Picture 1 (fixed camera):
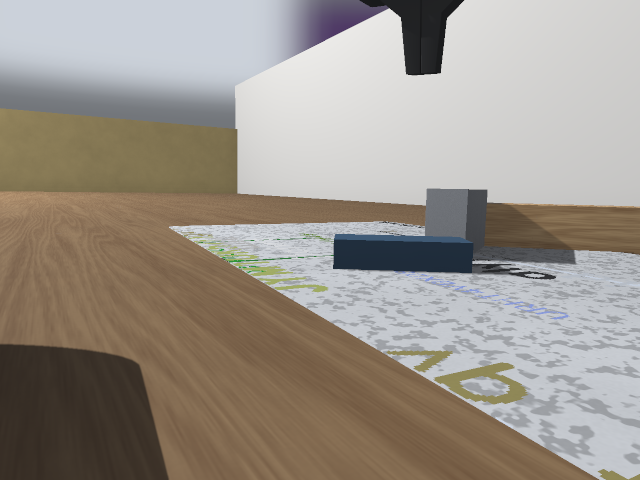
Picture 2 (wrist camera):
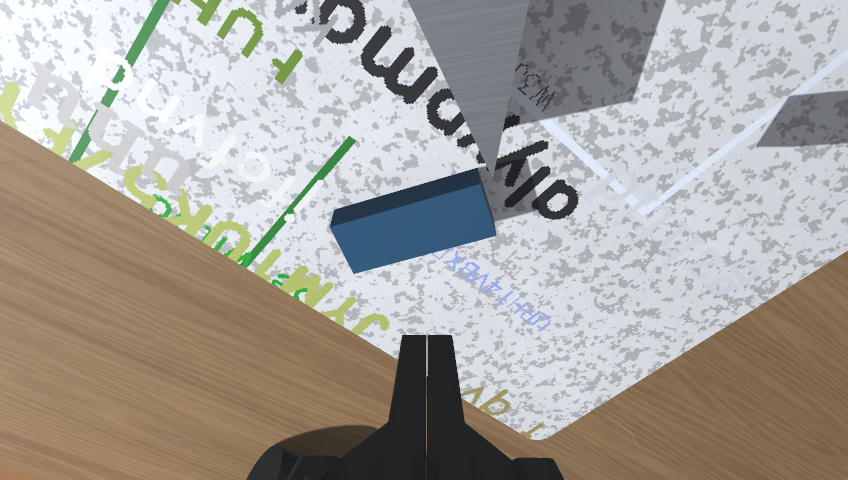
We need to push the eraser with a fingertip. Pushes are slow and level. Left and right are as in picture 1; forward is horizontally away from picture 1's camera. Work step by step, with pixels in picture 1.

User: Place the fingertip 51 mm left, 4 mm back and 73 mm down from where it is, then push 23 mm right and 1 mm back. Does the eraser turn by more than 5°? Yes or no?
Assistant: Center of mass: [399, 252]
Path: [293, 250] to [348, 252]
The line of the push goes through the center of mass.
That leaves almost no lever to turn it.
Answer: No
